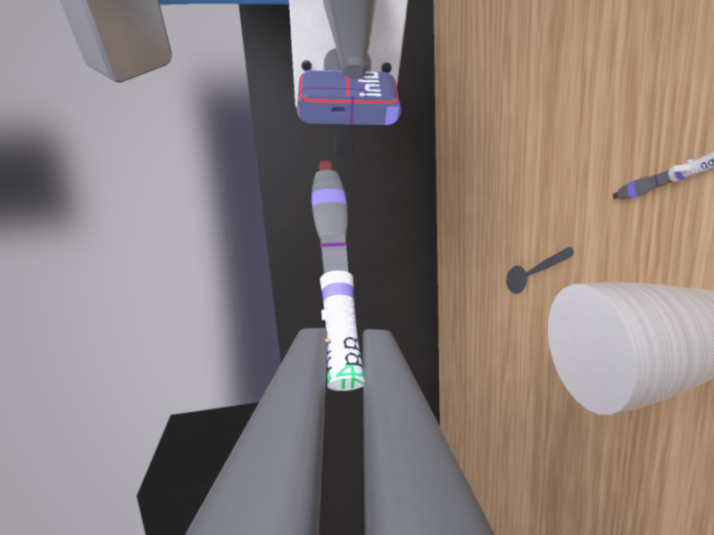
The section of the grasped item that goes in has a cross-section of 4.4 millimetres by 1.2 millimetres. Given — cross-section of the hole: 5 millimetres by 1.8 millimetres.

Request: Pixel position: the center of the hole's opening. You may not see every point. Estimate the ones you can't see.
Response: [338, 109]
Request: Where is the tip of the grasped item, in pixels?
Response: [325, 162]
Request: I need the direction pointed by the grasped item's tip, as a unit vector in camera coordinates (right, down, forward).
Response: [-0.11, -0.79, 0.60]
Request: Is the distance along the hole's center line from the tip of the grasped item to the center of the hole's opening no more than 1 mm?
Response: no
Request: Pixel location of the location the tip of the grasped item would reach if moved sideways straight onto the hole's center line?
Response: [339, 141]
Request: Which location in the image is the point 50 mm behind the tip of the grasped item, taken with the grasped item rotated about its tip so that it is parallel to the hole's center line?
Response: [325, 279]
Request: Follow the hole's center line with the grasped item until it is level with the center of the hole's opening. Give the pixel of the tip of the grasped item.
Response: [325, 130]
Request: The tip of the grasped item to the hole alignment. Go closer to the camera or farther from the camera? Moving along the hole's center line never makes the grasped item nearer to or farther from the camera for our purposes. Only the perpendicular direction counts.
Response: closer
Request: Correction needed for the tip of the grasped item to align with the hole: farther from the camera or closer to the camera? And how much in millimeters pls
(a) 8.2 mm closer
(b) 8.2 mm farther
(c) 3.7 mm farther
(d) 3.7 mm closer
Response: a
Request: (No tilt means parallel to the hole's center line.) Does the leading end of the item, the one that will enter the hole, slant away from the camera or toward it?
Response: toward
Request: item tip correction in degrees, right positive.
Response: 3.4
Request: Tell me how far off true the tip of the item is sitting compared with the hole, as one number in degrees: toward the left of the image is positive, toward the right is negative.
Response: 3.4°
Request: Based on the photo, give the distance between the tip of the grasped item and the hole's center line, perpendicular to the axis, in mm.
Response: 9.5 mm
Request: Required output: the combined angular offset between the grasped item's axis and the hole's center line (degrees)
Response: 3.8°
